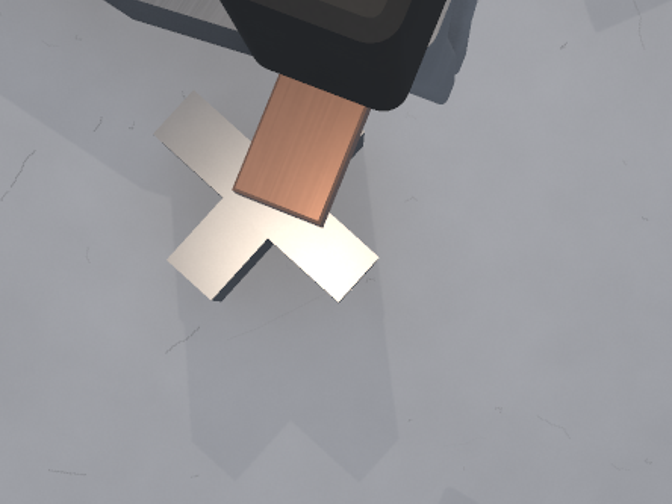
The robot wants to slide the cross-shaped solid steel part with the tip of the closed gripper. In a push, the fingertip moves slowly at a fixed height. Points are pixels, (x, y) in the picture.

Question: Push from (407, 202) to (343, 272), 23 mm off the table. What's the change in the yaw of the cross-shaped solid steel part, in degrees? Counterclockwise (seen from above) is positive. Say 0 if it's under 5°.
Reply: -26
